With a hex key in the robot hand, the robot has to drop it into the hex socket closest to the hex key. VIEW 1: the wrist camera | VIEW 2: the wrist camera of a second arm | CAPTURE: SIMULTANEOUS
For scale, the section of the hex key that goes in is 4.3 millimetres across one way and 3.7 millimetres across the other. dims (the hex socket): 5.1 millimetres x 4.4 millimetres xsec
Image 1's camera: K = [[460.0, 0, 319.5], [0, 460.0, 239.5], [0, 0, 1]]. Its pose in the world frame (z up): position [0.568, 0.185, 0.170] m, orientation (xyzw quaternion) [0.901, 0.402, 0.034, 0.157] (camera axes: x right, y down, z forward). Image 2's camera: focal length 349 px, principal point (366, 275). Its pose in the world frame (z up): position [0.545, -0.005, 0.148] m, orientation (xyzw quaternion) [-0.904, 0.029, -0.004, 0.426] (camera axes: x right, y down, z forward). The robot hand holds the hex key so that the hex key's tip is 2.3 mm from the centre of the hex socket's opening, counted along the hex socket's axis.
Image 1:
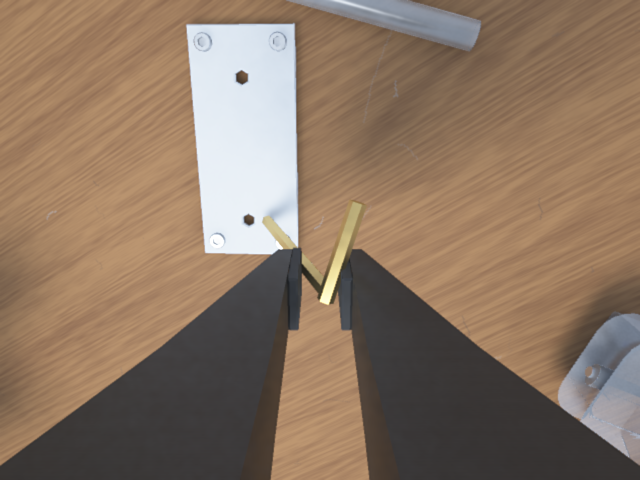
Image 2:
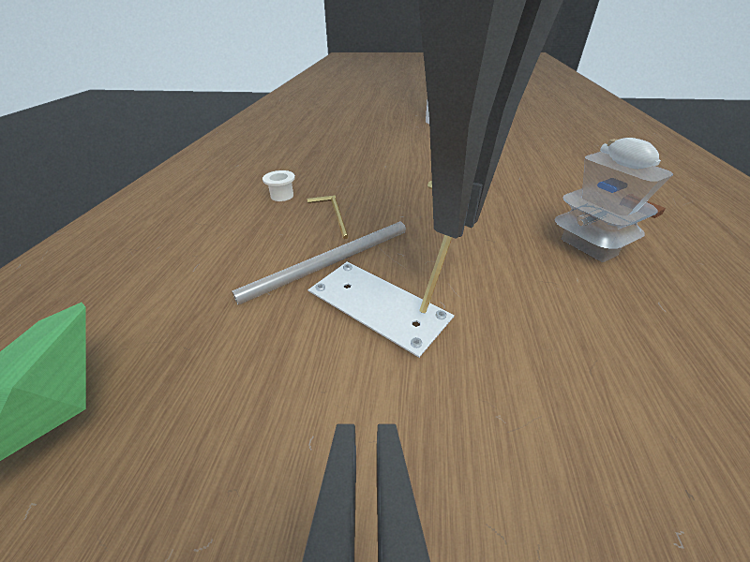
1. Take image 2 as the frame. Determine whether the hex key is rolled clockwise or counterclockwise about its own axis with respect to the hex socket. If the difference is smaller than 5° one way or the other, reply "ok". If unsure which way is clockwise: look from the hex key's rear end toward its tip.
Clockwise

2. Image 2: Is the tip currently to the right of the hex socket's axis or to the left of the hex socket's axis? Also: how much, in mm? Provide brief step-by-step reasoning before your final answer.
Tip at (422, 311), hex socket at (416, 322)
Gap along the axis ≈ 2.3 mm
Pushed straight in, it lands at (422, 314)
Its miss has a component of 5.3 px right
Scale that way ≈ 1.82 px/mm
Offset = 5.3 / 1.82 = 2.9 mm
So: Right, 2.9 mm

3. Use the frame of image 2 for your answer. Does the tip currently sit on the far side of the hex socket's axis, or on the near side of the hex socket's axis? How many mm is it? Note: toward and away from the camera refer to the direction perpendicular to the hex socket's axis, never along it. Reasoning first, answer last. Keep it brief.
Image 2: tip at (422, 311), hex socket at (416, 322)
Image 1: tip at (267, 220), hex socket at (248, 220)
Let g be the gap along the axis, d the offset away from image 2's camera, and s the offset to the right in image 2
s ≈ 2.9 mm
In image 2 it looks 6.6 mm out along the axis: 0.68 g + 0.73 d - 0.01 s = 6.6
In image 1 it looks -4.1 mm out along the axis: 0.34 g - 0.86 d + 0.37 s = -4.1
Solving: g = 2.3 mm, d = 6.9 mm
So: Far side, 6.9 mm

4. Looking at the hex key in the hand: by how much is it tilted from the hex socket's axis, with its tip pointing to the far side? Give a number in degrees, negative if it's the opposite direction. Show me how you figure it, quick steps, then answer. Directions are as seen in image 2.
If it were straight, the hex key would be seen about 45° from end-on
It's seen about 66° from end-on
Its rear end leans 66 - 45 = 21° to the far side, so its tip points to the near side
So: -21

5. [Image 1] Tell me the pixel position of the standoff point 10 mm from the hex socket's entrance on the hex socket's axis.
(242, 228)

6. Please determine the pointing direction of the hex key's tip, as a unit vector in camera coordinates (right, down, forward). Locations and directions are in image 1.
[-0.33, -0.30, 0.90]

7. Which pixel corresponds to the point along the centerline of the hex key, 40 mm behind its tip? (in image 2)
(445, 245)

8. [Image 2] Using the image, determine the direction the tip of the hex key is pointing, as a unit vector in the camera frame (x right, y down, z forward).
[-0.24, 0.90, 0.36]

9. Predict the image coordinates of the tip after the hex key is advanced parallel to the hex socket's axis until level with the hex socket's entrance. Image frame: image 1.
(268, 218)

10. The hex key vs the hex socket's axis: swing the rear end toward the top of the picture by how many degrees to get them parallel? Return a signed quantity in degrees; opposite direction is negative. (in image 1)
1
